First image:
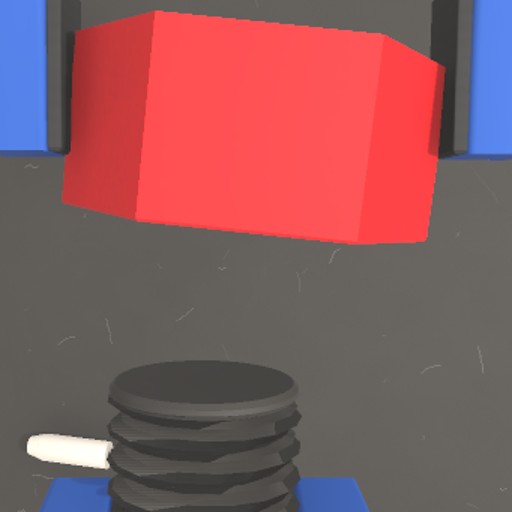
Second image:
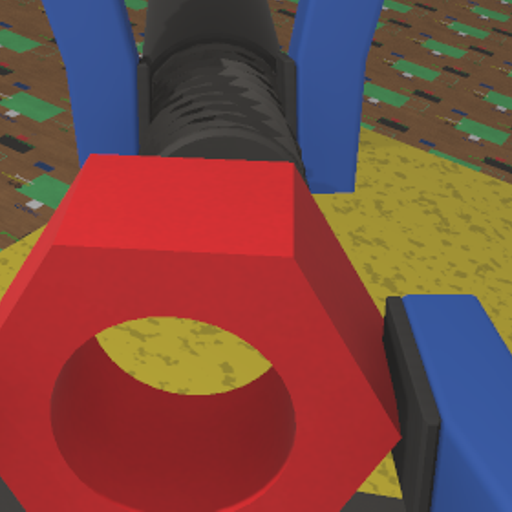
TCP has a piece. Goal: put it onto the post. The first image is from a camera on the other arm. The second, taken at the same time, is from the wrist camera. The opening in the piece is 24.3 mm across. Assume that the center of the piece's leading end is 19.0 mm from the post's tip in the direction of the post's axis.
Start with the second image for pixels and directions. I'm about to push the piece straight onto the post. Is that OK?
No. Swing the piece's tail end 6 degrees to the right, pivoting on its leading end. Shift the piece 4.6 mm to the right and 2.4 mm toward the viewer. Then push it straight on.

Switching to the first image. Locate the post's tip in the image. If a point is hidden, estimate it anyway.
[204, 379]

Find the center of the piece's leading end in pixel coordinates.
[243, 222]

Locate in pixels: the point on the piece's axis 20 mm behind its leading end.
[261, 53]

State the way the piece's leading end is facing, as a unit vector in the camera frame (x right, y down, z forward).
[-0.10, 0.99, 0.14]

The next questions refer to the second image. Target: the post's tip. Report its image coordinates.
[223, 211]

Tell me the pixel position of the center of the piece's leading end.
[190, 307]

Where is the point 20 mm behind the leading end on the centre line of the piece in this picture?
[172, 420]

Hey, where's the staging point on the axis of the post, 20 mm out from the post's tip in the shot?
[230, 292]

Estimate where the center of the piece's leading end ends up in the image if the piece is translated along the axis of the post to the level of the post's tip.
[189, 229]

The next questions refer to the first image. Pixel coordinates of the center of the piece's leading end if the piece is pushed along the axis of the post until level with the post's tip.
[241, 375]

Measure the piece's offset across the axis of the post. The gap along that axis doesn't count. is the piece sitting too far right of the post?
yes

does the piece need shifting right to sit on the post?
no

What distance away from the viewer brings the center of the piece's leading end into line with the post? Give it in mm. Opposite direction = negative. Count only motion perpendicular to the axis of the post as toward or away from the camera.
-2.6

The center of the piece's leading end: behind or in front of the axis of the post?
behind
